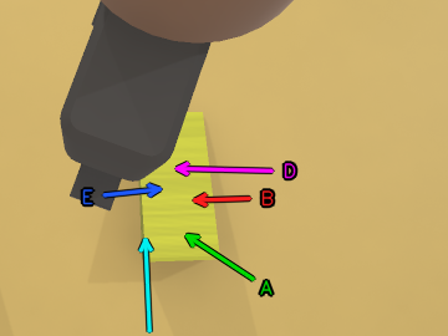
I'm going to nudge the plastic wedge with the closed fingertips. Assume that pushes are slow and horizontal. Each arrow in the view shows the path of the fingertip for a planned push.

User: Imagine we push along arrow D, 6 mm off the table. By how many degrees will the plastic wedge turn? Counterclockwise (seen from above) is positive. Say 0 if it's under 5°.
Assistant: 32
